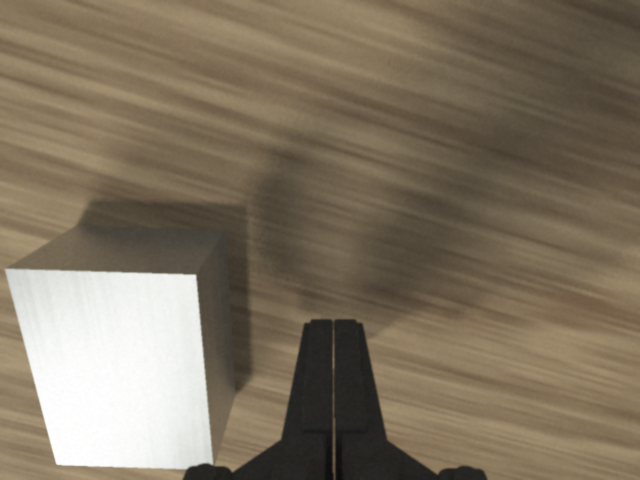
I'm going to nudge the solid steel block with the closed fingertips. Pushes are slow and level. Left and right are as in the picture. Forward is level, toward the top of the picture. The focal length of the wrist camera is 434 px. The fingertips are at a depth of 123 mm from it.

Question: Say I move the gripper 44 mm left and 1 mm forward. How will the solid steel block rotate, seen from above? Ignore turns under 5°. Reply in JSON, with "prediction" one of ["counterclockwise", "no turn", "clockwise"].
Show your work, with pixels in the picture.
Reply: The push goes from [333, 355] to [179, 349].
In the picture, it goes mostly left.
The center of mass is at [143, 344]. Projected to the push's height, it's at [139, 349].
The push's line passes through the center of mass.
Pushing left, through the center of mass, slides it with almost no turn.
Answer: {"prediction": "no turn"}

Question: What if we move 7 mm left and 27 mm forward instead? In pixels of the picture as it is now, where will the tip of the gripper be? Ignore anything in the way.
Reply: [306, 269]

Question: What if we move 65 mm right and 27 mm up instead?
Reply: [626, 434]
